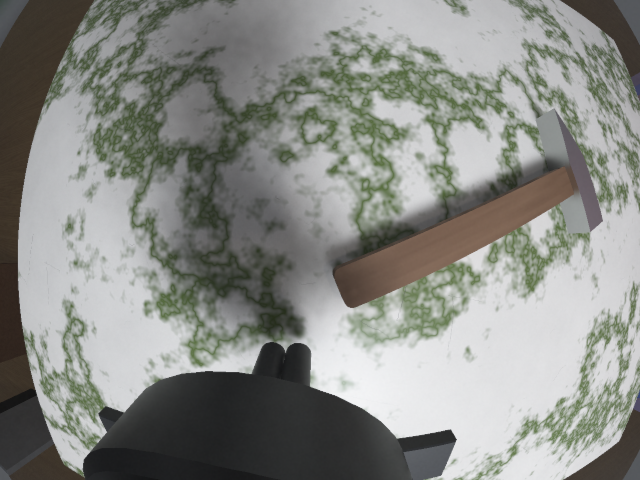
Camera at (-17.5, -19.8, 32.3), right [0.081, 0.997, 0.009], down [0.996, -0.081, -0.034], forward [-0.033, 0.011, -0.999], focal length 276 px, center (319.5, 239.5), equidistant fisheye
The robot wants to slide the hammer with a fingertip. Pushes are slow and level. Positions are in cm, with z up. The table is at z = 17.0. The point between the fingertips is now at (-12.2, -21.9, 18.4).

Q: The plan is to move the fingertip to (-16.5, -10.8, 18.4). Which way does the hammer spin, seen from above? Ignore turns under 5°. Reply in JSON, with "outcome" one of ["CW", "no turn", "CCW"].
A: {"outcome": "no turn"}
